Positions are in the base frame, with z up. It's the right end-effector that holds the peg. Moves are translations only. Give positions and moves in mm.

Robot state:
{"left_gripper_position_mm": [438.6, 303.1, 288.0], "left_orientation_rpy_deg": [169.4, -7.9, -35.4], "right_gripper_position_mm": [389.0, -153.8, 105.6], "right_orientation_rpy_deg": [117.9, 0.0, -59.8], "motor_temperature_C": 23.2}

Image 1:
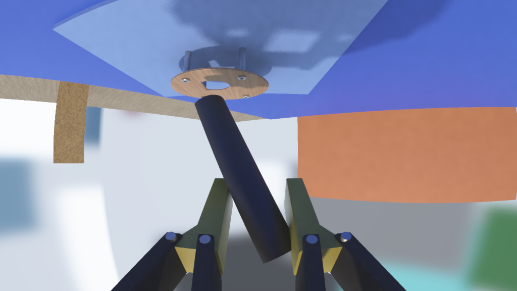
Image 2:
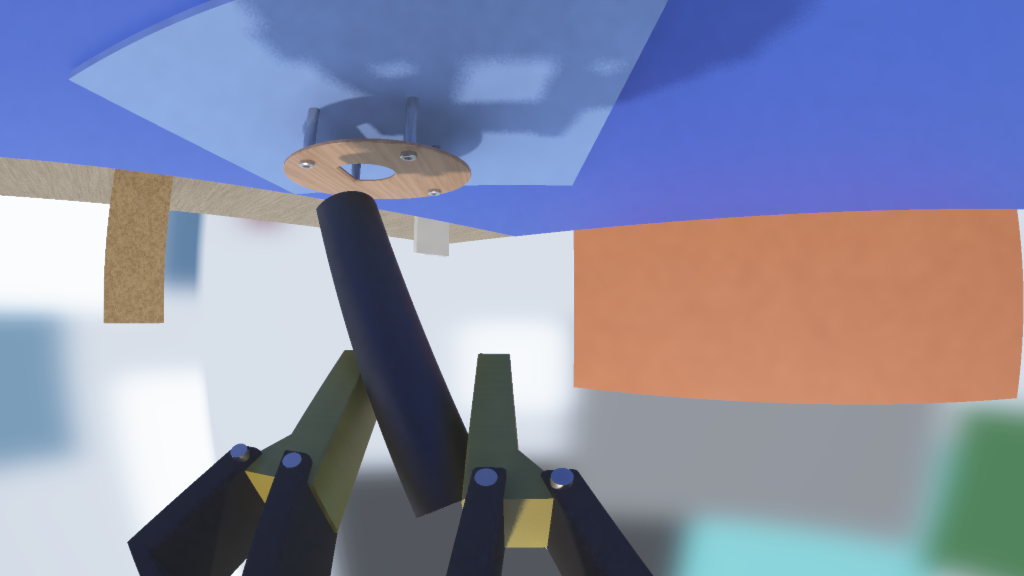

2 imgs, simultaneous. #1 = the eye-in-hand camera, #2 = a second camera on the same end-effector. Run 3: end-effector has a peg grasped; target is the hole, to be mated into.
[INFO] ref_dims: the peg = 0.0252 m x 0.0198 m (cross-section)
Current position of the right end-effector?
[389.0, -153.8, 105.6]
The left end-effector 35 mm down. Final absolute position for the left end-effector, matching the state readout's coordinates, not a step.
[438.6, 303.1, 253.0]
